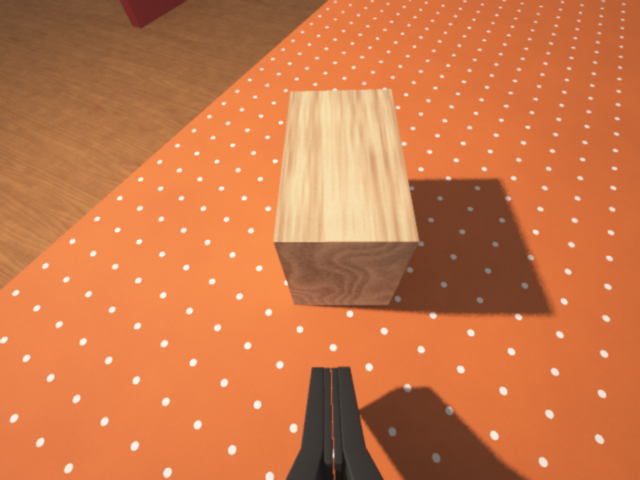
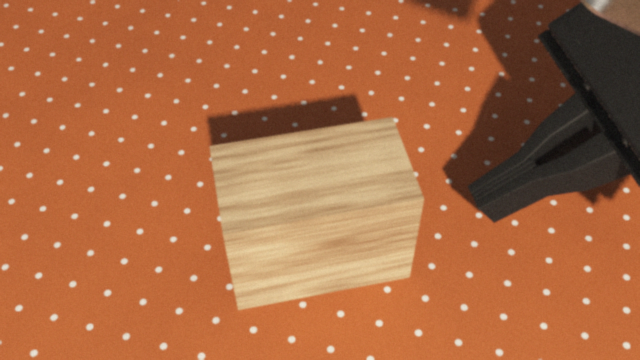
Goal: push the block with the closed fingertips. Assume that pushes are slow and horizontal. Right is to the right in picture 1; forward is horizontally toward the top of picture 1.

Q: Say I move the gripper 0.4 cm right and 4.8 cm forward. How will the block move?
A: It slides along with almost no turn.
